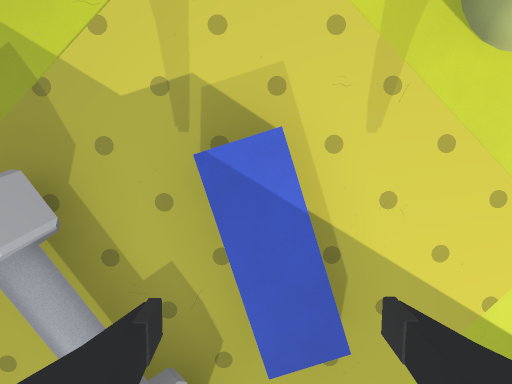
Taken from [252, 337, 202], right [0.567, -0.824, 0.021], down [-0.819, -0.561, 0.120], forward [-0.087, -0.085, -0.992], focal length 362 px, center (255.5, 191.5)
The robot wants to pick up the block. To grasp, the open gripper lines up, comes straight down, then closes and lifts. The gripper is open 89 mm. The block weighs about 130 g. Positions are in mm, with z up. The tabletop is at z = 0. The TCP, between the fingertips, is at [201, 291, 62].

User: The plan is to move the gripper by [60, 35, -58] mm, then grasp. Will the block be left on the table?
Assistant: No

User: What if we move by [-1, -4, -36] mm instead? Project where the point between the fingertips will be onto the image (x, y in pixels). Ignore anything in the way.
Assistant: [272, 289]

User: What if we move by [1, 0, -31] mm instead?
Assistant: [269, 286]

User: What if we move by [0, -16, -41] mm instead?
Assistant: [291, 295]

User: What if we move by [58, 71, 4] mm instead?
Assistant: [205, 91]
